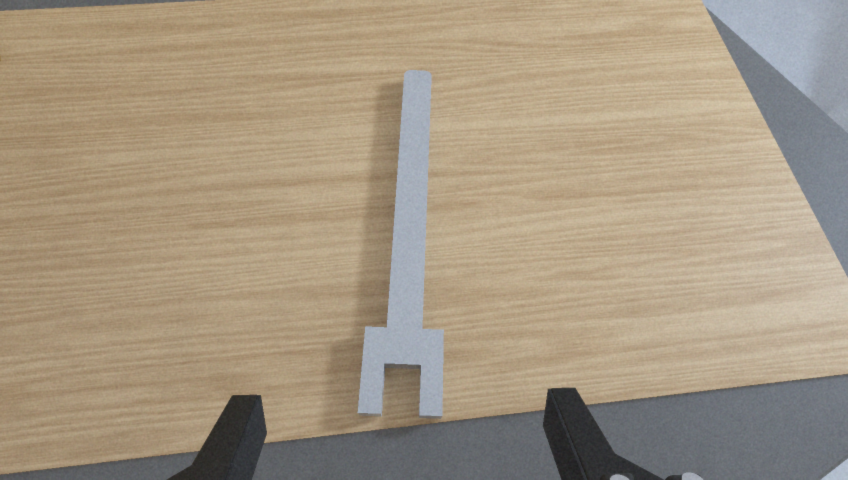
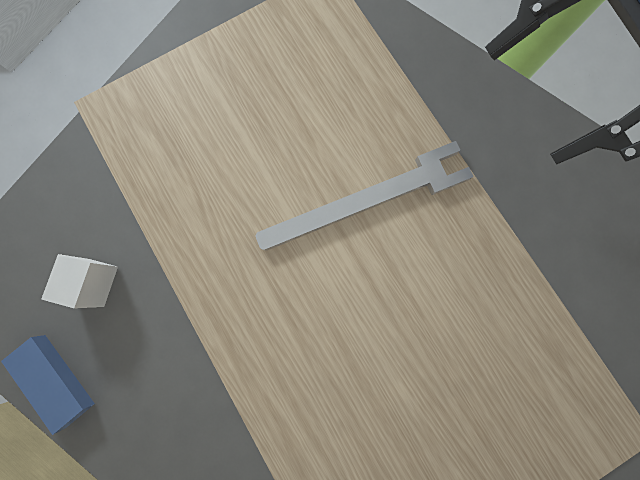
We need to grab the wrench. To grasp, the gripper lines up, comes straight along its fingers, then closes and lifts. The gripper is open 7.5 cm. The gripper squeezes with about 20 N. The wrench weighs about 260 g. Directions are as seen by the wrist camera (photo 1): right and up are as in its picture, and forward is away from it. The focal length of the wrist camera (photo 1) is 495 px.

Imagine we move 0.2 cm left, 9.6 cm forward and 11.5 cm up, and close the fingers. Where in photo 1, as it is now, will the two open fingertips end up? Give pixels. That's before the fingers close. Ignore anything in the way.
[326, 89] and [489, 89]

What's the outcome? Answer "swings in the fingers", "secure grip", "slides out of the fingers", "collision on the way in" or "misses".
misses
